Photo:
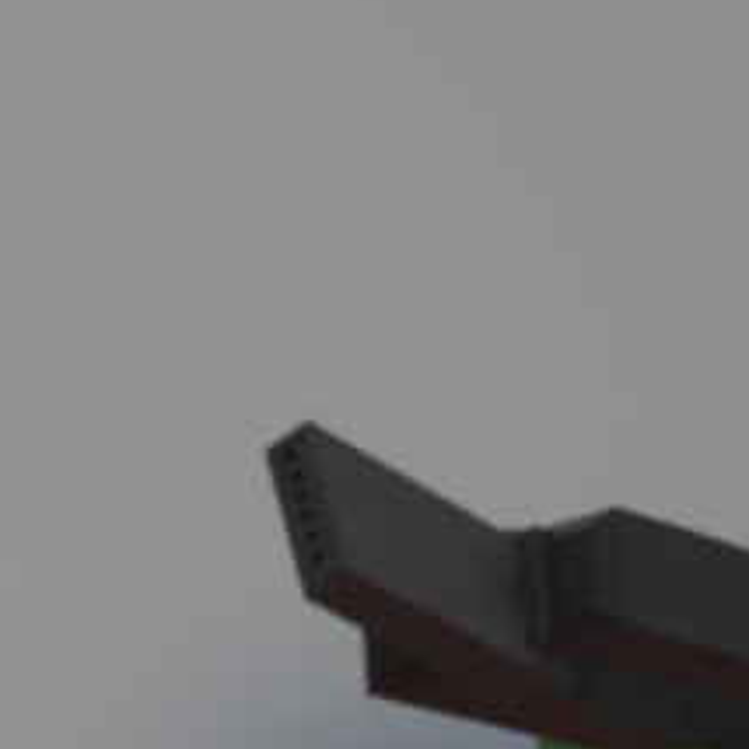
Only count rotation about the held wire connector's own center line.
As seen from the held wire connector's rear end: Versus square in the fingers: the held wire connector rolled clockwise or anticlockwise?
Clockwise
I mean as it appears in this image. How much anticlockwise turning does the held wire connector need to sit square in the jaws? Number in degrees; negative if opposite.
-17.7
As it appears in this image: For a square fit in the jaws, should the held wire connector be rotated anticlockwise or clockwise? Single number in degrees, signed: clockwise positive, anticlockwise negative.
17.7
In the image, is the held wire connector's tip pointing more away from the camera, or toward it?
Toward
